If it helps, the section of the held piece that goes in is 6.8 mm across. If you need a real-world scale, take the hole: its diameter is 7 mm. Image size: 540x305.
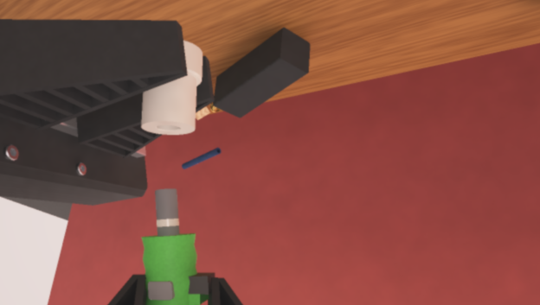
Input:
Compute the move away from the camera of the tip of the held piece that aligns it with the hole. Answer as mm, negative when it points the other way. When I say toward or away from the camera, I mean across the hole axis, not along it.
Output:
-2.9
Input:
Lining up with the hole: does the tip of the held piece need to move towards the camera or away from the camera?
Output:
Towards
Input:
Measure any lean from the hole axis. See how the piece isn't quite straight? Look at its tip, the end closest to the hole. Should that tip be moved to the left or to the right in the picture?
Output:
Right
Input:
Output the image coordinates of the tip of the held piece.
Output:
(165,189)
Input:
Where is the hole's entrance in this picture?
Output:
(168,128)
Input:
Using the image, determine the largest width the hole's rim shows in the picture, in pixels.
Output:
23
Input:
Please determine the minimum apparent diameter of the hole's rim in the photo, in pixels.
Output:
6
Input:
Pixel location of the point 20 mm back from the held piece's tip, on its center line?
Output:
(169,255)
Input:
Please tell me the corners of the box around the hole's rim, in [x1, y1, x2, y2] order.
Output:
[156, 125, 179, 131]
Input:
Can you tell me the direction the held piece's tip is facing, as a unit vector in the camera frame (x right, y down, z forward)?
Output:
[-0.06, -1.00, 0.08]
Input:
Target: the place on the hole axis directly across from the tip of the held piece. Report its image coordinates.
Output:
(165,188)
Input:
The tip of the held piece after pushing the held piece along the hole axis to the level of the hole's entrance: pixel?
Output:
(168,130)
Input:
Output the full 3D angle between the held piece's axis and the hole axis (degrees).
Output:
6
